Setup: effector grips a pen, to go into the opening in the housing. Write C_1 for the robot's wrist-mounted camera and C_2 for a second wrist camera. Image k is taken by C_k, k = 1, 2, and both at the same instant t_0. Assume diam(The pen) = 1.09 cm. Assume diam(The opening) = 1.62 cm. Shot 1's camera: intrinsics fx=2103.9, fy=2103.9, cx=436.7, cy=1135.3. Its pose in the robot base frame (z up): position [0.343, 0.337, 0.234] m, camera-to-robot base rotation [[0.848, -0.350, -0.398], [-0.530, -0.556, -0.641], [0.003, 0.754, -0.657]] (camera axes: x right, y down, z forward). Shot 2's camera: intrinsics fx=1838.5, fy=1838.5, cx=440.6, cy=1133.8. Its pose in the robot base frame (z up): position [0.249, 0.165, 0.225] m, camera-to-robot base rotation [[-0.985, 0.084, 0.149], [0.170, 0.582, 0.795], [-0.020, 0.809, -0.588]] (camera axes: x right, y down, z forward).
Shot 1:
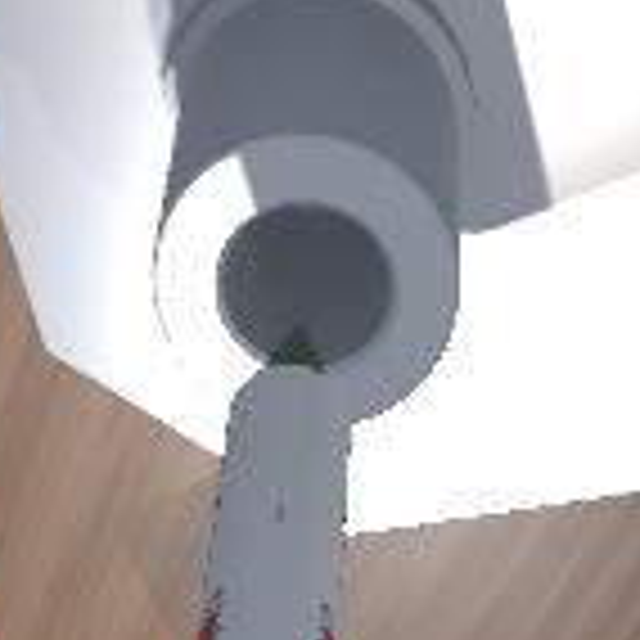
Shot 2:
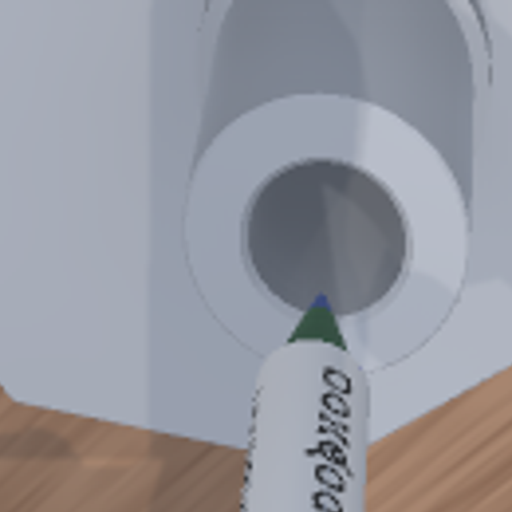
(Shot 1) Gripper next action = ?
It's lined up and straight, so slide it straight in.
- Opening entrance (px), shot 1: x=306, y=292
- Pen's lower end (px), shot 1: x=299, y=329
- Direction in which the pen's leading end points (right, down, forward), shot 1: [0.01, -0.75, 0.66]
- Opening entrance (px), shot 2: x=326, y=246
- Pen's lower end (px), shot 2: x=321, y=299
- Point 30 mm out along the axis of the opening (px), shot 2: x=308, y=416
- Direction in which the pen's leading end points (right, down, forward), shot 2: [0.01, -0.81, 0.58]
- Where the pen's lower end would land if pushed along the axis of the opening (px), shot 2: x=326, y=254
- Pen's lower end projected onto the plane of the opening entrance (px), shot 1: x=302, y=284
